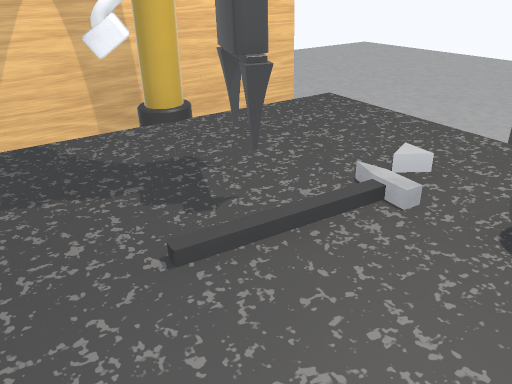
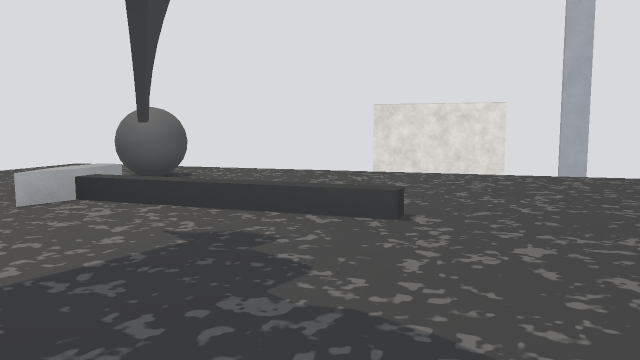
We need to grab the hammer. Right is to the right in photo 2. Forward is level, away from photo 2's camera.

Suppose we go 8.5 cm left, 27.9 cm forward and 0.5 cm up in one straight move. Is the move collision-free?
No
